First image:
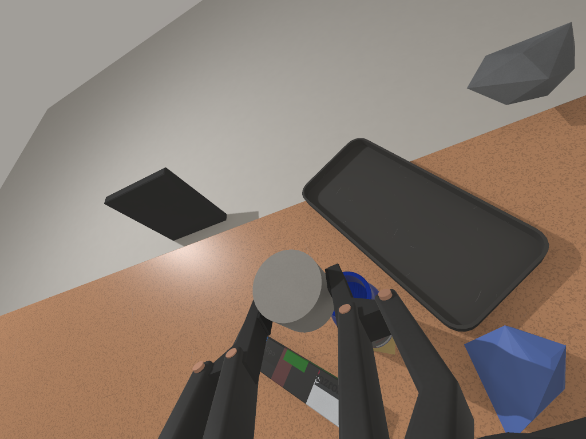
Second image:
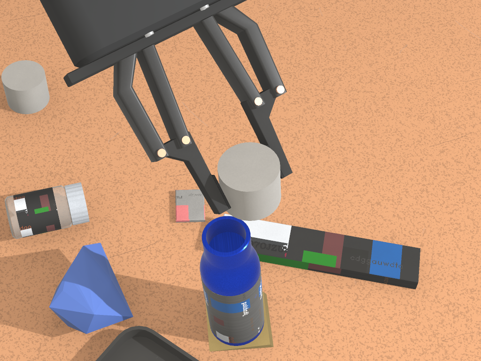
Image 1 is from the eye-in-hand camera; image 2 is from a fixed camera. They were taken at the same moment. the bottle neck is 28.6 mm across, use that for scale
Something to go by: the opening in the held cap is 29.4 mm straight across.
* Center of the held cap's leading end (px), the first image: (304, 298)
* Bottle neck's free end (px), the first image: (346, 294)
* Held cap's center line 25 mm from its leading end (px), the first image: (287, 285)
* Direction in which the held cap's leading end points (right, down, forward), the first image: [0.36, 0.47, 0.81]
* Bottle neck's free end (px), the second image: (226, 235)
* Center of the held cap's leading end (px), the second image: (251, 196)
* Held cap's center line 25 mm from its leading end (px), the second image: (248, 169)
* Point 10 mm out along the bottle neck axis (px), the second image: (224, 225)
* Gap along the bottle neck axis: 0.0223 m
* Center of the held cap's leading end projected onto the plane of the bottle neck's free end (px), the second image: (252, 218)
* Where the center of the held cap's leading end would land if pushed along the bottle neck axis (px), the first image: (316, 307)
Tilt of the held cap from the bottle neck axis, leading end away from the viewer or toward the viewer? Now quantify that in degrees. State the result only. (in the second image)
0.0 degrees
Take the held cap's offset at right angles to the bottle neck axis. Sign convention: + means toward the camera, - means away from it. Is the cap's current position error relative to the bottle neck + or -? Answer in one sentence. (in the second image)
The error is -.
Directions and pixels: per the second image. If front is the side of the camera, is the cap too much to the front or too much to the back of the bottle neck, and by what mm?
Too much to the back, 9.8 mm.
